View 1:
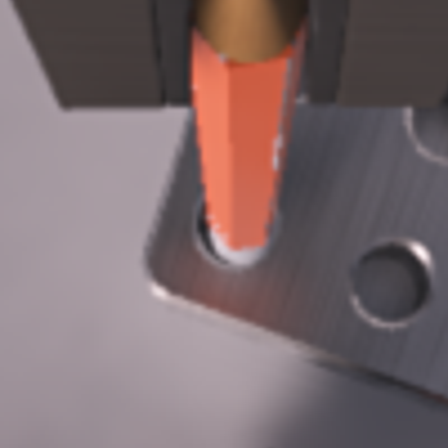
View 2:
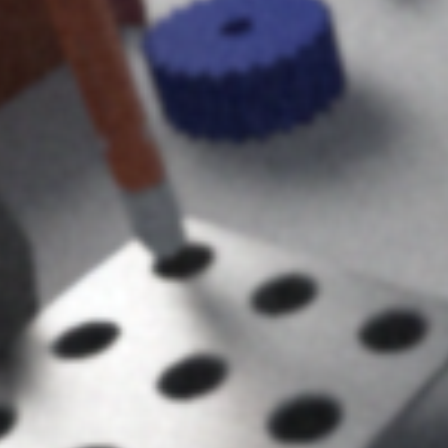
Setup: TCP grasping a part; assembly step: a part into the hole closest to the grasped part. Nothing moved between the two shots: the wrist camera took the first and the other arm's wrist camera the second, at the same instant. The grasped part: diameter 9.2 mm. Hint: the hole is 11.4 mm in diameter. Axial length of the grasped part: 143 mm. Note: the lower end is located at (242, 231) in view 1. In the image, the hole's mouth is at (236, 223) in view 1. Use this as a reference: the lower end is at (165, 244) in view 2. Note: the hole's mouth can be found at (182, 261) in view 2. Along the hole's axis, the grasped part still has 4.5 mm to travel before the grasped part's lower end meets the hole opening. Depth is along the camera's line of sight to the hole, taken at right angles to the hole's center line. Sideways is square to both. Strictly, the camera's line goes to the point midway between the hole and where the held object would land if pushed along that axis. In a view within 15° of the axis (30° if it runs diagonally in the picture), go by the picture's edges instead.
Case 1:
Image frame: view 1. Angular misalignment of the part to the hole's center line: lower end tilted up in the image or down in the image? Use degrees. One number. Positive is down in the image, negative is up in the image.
0
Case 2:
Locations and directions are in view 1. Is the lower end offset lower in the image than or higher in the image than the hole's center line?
Lower
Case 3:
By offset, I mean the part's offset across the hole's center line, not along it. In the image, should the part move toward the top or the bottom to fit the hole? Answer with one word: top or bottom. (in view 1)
top
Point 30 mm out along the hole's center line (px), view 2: (132, 120)
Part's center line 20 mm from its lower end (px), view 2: (131, 150)
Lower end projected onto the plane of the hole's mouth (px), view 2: (172, 263)
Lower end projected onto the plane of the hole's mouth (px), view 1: (242, 235)
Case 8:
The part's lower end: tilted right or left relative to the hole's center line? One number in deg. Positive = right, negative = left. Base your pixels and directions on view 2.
0
